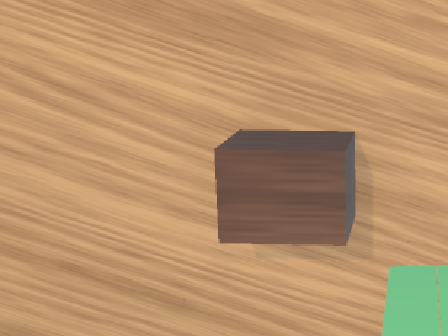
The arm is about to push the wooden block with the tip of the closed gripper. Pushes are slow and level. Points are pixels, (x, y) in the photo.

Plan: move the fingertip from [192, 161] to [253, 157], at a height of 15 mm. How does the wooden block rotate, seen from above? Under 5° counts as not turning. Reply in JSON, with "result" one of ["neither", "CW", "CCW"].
{"result": "CW"}
